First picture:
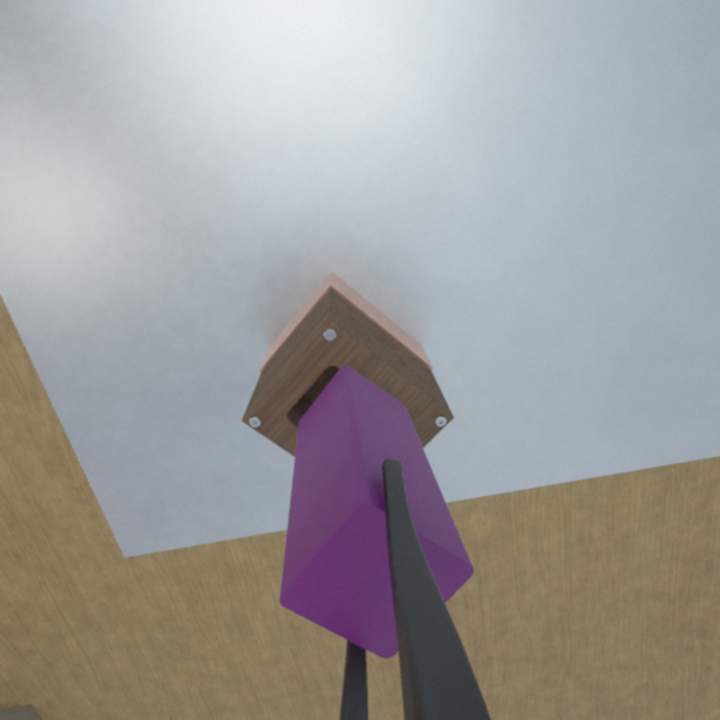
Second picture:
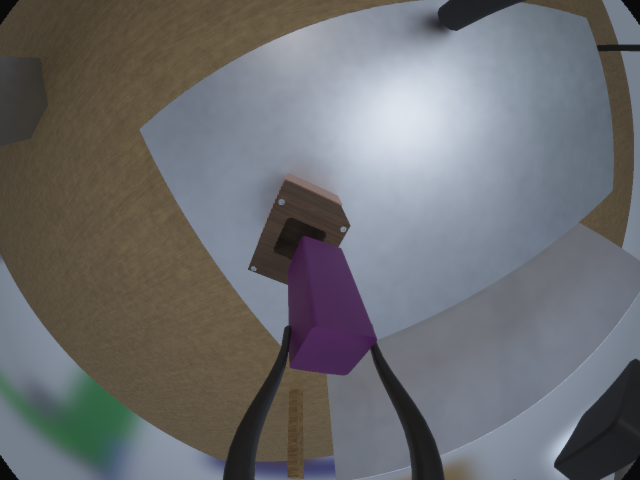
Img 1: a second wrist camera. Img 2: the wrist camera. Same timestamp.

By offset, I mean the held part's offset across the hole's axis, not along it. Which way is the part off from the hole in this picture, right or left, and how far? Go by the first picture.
Right, 7.5 mm
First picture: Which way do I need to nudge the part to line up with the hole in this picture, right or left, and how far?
Left, 7.5 mm
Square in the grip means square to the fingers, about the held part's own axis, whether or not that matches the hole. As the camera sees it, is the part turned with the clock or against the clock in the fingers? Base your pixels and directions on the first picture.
with
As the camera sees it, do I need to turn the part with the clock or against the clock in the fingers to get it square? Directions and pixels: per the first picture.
against
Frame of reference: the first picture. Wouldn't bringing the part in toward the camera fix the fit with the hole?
No
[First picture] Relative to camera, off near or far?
Near
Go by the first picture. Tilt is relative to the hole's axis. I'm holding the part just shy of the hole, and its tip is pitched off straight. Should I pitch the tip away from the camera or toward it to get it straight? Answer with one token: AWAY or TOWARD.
TOWARD
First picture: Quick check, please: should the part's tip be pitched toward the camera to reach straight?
Yes
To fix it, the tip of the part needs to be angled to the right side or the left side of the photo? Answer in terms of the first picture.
It needs to be angled to the right side.
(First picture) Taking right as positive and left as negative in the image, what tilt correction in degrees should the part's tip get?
2°
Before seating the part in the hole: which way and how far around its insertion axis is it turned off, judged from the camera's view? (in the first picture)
counterclockwise 3°
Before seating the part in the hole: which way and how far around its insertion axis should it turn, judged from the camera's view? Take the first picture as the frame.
clockwise 3°
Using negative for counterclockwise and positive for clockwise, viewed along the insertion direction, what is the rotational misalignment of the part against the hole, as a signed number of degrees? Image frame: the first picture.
-3°
